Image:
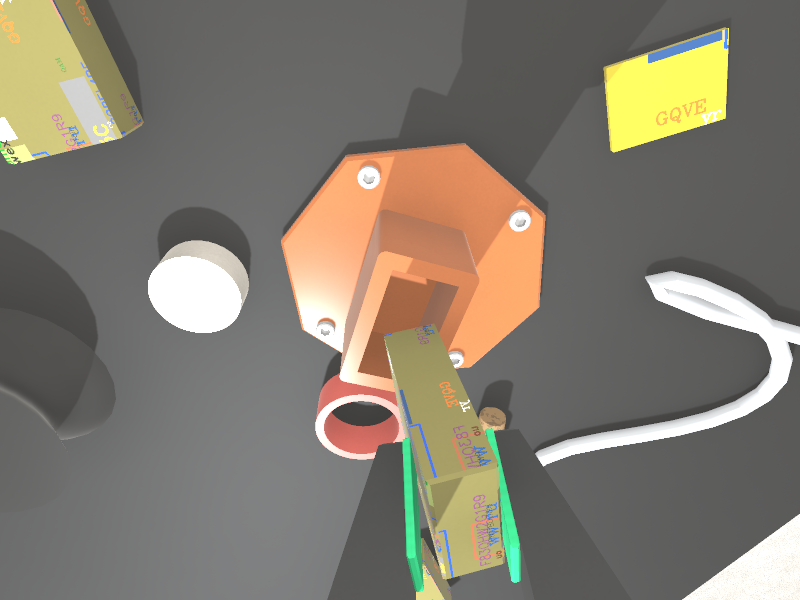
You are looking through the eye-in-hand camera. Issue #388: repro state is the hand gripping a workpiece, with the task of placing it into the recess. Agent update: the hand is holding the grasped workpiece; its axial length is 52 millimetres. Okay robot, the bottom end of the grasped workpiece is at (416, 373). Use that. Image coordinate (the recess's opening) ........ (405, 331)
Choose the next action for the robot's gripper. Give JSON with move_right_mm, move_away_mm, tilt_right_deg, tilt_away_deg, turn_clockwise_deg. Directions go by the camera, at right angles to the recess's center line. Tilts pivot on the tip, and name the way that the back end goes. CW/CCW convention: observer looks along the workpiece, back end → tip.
{"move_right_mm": -2.2, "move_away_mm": -11.9, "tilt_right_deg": -9, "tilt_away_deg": 3, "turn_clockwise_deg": 25}

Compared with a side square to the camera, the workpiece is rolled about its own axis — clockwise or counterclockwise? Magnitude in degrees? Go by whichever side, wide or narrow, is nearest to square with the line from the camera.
clockwise, 7.5 deg
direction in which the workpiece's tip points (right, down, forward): [-0.18, -0.48, 0.86]
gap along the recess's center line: 5 mm
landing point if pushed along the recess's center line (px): (415, 363)
